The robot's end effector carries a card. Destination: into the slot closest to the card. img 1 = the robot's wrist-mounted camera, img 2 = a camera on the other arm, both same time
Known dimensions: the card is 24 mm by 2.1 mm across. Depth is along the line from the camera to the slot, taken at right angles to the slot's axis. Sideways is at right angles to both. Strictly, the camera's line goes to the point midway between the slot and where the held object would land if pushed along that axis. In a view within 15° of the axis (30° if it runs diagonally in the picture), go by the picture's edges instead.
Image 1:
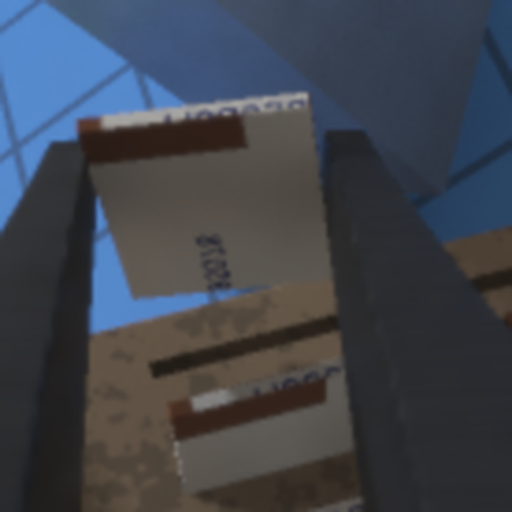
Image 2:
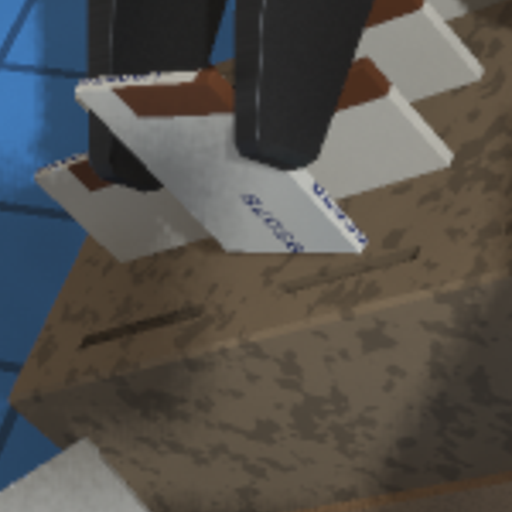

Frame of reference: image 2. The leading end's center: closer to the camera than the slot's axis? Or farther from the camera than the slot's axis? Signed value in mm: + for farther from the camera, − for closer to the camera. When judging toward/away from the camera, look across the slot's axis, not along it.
-2.6

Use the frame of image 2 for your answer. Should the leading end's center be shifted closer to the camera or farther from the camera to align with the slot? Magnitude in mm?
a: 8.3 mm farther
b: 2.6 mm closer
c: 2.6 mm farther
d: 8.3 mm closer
c

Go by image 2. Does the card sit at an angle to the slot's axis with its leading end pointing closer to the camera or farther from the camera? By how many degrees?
Farther, 4 degrees

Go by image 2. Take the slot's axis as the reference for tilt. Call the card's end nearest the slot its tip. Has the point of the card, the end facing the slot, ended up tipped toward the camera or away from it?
Away from it

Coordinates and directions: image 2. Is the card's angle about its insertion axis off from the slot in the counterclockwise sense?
No.

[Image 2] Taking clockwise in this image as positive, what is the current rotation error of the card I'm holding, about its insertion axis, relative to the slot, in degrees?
+13°

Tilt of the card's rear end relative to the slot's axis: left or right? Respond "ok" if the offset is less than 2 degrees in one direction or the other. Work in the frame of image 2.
ok

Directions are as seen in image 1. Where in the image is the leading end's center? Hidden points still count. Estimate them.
x=232, y=283

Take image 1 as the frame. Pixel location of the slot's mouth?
x=246, y=346

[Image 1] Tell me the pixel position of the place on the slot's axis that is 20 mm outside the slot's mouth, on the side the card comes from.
x=238, y=257

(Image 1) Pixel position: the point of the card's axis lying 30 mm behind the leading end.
x=194, y=124

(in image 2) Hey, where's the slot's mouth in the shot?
x=346, y=271

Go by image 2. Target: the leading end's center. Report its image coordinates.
x=296, y=246

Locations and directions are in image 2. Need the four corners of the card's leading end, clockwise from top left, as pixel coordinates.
x=235, y=239, x=368, y=240, x=361, y=254, x=228, y=252

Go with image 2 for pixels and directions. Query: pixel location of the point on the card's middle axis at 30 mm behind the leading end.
x=152, y=91

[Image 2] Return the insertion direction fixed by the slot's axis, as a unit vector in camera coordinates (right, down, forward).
[0.57, 0.64, 0.52]

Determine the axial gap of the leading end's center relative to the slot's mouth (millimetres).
9.2 mm

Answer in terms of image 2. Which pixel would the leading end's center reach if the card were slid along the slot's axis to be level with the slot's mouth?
x=340, y=291

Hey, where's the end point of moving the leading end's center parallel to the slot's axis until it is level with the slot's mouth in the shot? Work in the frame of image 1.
x=236, y=322
